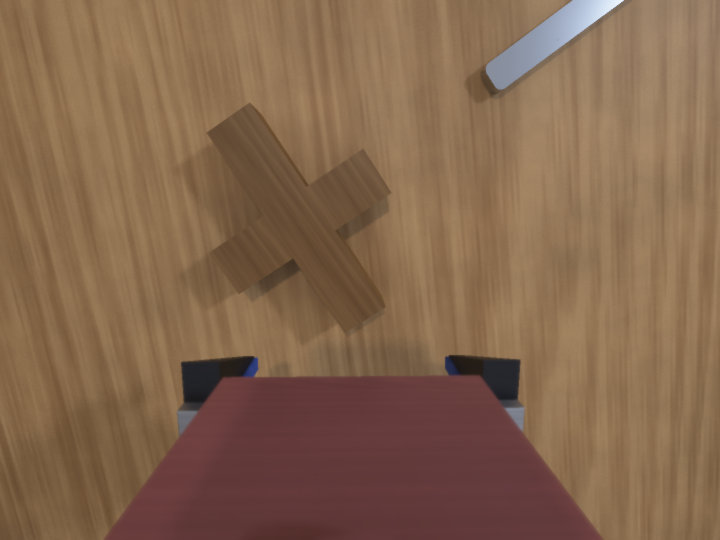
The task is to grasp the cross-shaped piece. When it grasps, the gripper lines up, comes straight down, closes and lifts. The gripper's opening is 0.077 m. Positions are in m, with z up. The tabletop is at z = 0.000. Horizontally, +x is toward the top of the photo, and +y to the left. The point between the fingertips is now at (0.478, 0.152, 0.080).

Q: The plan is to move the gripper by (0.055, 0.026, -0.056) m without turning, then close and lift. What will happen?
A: It's held firmly, and lifts cleanly.

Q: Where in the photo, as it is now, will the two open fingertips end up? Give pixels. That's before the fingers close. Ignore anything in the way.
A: (228, 223) and (375, 223)

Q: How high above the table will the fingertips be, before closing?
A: 0.024 m

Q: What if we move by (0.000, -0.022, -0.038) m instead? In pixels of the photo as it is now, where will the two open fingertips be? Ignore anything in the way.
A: (319, 334) and (471, 333)

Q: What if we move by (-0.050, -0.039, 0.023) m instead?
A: (353, 512) and (555, 509)

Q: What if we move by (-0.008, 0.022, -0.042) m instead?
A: (234, 347) and (383, 347)

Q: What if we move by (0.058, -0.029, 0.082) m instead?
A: (304, 237) and (698, 237)
